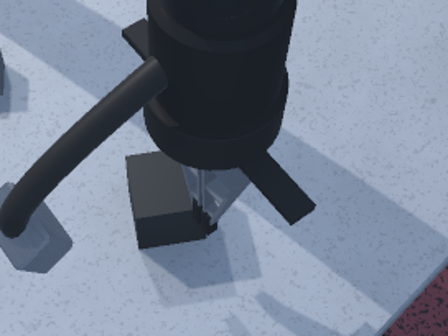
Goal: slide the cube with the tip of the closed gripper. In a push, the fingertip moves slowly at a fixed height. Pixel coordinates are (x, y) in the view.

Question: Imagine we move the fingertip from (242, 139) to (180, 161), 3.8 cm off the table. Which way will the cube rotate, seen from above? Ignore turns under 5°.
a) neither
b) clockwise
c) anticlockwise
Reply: c
